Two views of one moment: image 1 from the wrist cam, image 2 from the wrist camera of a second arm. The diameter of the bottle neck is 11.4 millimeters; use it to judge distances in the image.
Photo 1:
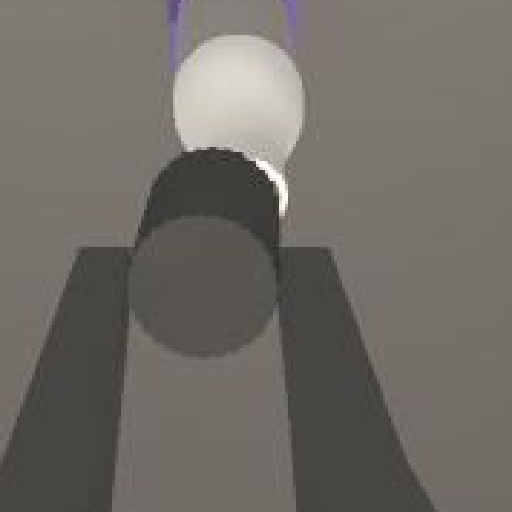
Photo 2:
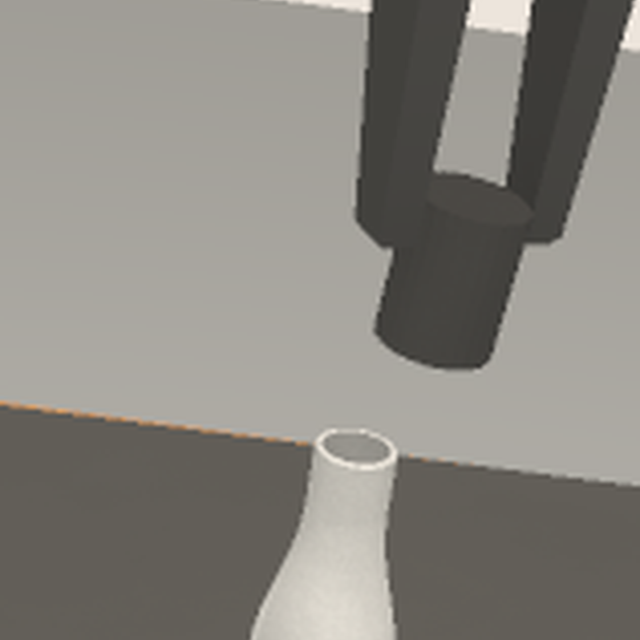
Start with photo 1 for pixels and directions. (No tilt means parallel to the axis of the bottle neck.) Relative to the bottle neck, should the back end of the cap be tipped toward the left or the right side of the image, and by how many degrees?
Toward the right side, 4 degrees
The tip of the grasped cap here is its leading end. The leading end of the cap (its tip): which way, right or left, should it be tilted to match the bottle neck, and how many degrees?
Left, 4°
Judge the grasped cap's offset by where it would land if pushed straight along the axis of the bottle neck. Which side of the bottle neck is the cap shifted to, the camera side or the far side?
The camera side, 7 mm.
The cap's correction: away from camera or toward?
Away from the camera.
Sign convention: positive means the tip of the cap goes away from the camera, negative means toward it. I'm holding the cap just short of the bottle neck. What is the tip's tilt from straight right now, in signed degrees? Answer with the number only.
3
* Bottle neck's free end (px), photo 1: (245, 197)
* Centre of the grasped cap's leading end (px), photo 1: (213, 210)
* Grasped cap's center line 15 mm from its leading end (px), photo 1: (205, 264)
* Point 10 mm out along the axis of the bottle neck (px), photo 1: (248, 231)
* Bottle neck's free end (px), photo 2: (356, 447)
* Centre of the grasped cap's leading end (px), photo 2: (432, 341)
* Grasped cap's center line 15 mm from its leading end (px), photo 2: (461, 237)
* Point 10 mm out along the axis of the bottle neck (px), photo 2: (367, 382)
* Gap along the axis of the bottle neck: 19 mm
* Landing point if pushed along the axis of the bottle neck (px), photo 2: (409, 470)
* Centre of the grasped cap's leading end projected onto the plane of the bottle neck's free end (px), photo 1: (212, 147)
